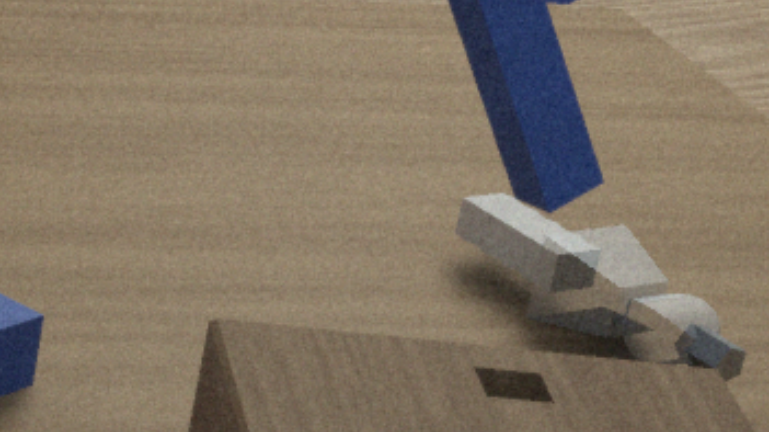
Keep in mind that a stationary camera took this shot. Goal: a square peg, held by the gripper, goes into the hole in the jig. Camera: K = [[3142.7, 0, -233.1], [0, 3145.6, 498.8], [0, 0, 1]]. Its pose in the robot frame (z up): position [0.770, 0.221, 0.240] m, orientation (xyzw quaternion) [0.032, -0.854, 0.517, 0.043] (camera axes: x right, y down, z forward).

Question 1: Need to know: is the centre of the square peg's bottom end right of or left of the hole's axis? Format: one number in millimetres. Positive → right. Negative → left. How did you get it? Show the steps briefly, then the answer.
Bottom at (559, 190), hole at (513, 384)
Gap along the axis ≈ 27.6 mm
Pushed straight in, it lands at (512, 384)
Its miss has a component of 1.0 px left
Scale that way ≈ 7.79 px/mm
Offset = 1.0 / 7.79 = 0.1 mm
Final answer: -0.1

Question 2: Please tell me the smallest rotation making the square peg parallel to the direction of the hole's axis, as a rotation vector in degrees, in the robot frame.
[0, -29, 0]

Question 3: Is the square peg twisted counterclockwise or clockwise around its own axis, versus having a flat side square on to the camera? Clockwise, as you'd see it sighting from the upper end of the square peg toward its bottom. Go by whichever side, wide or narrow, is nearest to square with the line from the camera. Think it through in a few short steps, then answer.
Across its bottom, its midline runs from (532, 205) to (586, 175)
Square to the camera, that would run from (527, 201) to (591, 179)
So it's rolled about 25° counterclockwise
Final answer: counterclockwise

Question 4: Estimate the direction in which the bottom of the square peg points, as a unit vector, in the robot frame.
[-0.49, 0.00, -0.87]

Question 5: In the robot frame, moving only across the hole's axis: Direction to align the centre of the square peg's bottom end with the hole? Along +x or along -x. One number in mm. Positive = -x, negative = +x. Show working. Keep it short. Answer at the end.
Move right ≈ 0.1 mm, along [-0.96, 0.29, 0.00]
Move farther from the camera ≈ 0.0 mm, along [-0.29, -0.96, 0.00]
x: 0.1 × -0.96 + 0.0 × -0.29 = -0.1 mm
Final answer: 0.1

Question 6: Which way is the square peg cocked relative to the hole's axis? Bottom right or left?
right

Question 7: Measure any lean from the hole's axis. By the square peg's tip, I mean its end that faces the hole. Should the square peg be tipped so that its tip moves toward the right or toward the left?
Its tip should move toward the left.

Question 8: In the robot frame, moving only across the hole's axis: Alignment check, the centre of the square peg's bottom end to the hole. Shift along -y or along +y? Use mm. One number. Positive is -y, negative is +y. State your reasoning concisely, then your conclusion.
Move right ≈ 0.1 mm, along [-0.96, 0.29, 0.00]
Move farther from the camera ≈ 0.0 mm, along [-0.29, -0.96, 0.00]
y: 0.1 × 0.29 + 0.0 × -0.96 = 0.0 mm
Final answer: 0.0

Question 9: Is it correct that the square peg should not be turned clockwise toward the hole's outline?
No

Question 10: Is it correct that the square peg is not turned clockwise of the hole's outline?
Yes

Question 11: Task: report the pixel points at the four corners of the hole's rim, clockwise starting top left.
(473, 366), (540, 373), (554, 403), (486, 396)

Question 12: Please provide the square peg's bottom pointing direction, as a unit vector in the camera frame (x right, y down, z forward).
[0.39, 0.81, 0.43]

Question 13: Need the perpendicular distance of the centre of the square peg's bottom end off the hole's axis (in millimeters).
0.1
